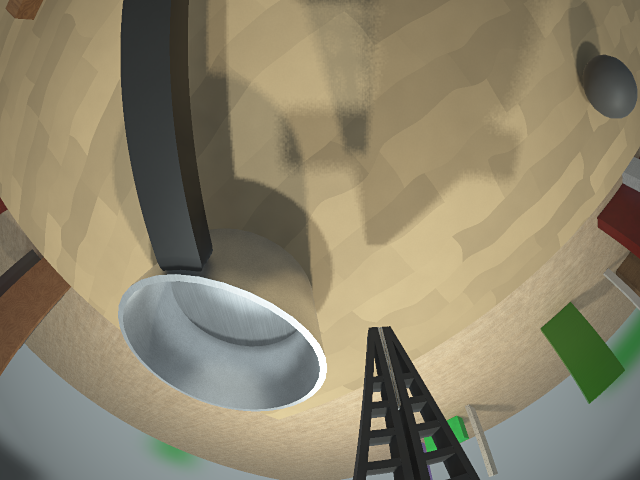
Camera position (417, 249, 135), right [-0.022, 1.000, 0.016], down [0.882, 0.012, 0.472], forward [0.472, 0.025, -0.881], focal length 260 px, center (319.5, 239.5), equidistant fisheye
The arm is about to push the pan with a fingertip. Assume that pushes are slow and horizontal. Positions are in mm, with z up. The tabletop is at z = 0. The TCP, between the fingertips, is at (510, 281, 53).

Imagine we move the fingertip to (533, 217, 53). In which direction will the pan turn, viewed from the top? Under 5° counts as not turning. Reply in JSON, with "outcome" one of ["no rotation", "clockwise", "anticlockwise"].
{"outcome": "clockwise"}
